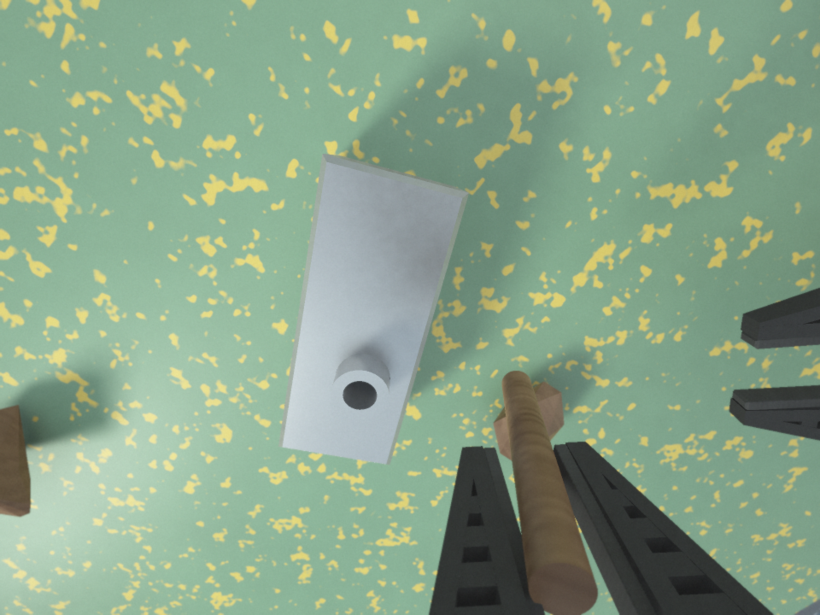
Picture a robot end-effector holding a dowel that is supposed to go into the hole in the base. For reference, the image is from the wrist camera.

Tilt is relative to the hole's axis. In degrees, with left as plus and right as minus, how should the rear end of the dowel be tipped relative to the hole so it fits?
-10°

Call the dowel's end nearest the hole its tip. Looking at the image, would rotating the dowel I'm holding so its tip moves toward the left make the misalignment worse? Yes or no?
No

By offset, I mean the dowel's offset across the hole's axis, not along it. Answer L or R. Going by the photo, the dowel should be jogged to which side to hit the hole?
L

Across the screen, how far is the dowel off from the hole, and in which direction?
44.3 mm to the right

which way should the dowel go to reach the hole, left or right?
left

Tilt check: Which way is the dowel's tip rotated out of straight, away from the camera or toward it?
The tip is rotated 10° away from the camera.

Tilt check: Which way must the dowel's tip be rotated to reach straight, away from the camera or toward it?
The tip must be rotated 10° toward the camera.
